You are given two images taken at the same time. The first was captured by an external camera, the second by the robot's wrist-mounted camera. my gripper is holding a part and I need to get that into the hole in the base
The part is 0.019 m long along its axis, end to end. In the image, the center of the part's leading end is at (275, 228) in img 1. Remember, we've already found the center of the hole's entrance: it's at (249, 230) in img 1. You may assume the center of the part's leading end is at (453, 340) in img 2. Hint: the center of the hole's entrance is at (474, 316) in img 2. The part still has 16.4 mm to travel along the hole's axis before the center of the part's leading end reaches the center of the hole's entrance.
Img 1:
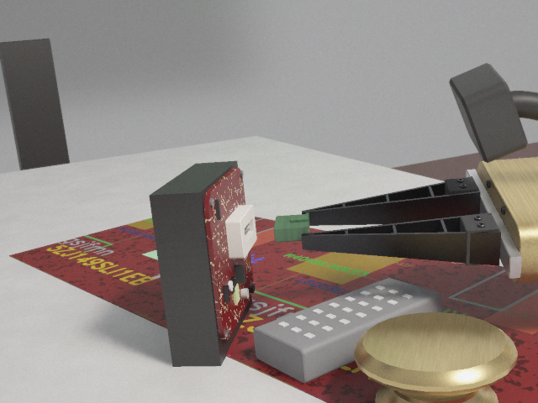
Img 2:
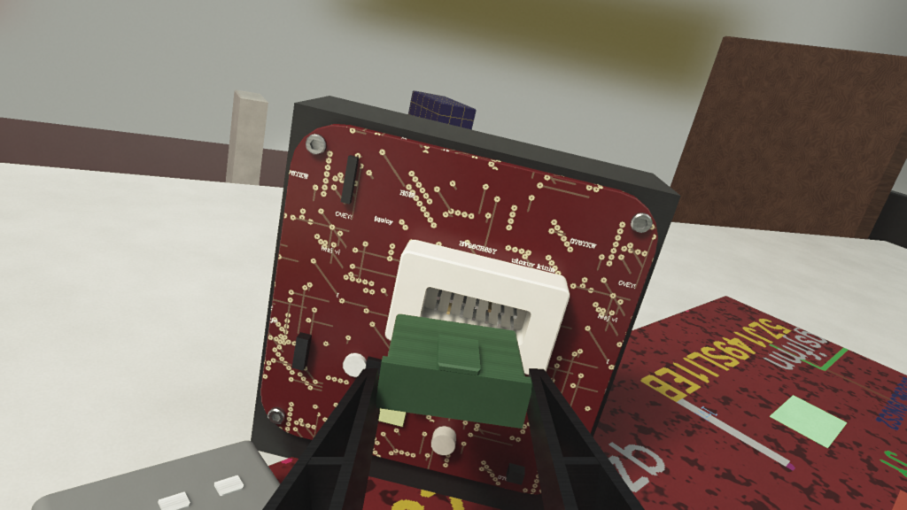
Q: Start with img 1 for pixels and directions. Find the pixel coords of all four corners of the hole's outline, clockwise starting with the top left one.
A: (252, 218), (253, 232), (245, 243), (244, 229)
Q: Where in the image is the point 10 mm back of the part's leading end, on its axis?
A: (292, 227)
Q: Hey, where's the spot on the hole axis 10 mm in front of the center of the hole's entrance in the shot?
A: (265, 229)
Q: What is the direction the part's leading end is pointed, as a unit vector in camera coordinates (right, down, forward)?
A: [-0.99, 0.07, 0.08]
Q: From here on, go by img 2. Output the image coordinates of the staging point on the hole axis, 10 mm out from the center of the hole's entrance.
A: (471, 335)
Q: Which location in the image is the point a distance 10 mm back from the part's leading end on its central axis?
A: (453, 366)
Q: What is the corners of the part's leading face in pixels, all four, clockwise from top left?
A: (396, 312), (516, 330), (508, 367), (390, 350)
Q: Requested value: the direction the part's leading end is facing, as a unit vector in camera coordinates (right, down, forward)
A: [0.00, -0.34, 0.94]
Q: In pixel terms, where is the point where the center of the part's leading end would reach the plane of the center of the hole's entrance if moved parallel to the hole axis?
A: (460, 307)
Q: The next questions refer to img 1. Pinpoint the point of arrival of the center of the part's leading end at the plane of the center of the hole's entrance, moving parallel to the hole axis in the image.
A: (247, 230)
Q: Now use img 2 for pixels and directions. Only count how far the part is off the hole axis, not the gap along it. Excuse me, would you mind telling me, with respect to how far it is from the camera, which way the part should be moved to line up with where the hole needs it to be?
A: Farther from the camera
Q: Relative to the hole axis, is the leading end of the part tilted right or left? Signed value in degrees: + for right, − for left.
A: -6
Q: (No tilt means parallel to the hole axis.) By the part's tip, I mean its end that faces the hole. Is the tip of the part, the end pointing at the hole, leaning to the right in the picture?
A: No
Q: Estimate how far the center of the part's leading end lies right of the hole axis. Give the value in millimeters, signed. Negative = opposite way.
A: -3.6
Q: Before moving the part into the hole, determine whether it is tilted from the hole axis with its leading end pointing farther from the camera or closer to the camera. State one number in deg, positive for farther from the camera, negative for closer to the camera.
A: -1
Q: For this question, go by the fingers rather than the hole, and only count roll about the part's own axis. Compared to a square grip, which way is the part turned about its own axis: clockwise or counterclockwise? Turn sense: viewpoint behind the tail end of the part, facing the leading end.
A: Clockwise
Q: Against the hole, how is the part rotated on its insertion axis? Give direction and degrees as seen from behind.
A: Anticlockwise 3°
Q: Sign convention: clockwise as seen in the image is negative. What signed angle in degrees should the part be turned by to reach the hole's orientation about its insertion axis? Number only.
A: -3
